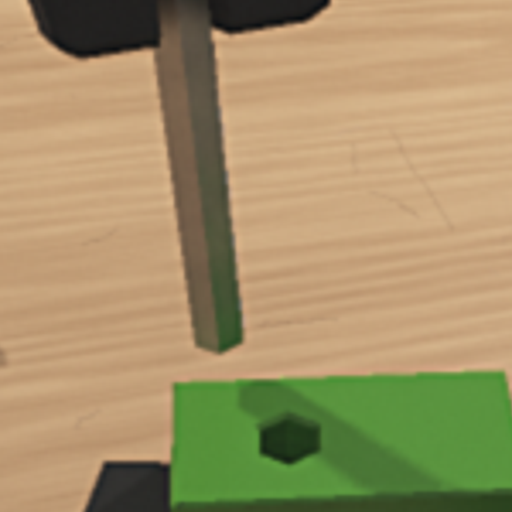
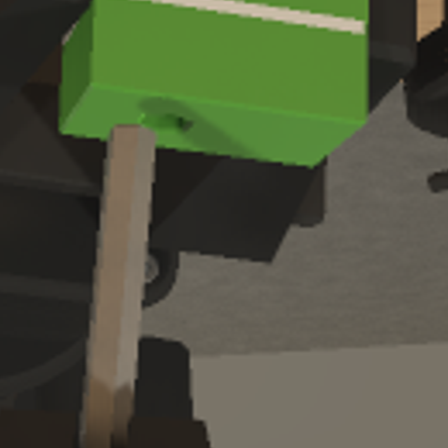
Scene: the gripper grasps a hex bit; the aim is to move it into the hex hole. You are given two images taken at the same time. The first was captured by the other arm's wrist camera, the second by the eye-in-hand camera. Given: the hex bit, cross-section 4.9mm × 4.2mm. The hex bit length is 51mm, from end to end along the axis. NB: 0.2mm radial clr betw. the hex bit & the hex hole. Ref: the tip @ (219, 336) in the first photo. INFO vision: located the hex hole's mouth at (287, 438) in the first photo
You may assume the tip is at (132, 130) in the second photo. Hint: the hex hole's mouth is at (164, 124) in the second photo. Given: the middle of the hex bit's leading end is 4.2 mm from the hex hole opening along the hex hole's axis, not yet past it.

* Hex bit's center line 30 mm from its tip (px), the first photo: (182, 36)
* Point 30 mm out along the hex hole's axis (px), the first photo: (281, 145)
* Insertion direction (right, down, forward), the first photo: [-0.02, 0.72, 0.70]
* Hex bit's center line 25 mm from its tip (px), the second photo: (109, 385)
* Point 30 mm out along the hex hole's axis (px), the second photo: (153, 412)
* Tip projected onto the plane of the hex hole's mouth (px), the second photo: (134, 89)
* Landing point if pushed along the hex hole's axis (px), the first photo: (222, 372)
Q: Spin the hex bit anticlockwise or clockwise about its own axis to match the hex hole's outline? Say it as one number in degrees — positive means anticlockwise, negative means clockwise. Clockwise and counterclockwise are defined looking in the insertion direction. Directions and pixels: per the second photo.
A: -0.6
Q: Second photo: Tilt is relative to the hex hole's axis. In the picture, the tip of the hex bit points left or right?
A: right
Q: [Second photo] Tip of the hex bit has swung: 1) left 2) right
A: 2
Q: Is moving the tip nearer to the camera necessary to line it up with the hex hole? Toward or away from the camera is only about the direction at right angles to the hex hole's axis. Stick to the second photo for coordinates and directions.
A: No
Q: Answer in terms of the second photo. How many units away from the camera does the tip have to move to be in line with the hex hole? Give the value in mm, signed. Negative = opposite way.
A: 9
